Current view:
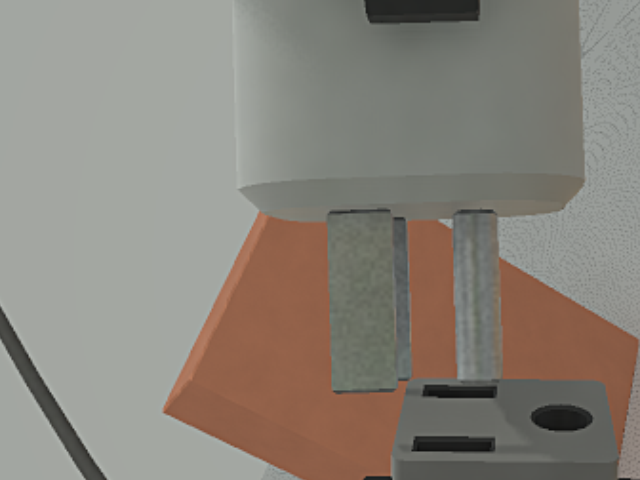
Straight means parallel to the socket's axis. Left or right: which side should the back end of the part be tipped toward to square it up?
Right
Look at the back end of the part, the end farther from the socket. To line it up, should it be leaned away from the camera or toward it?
Toward it
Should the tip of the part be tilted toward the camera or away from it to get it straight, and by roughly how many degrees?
Away from the camera, 19°
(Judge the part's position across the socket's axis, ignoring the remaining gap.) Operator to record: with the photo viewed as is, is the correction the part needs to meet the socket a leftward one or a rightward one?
Rightward
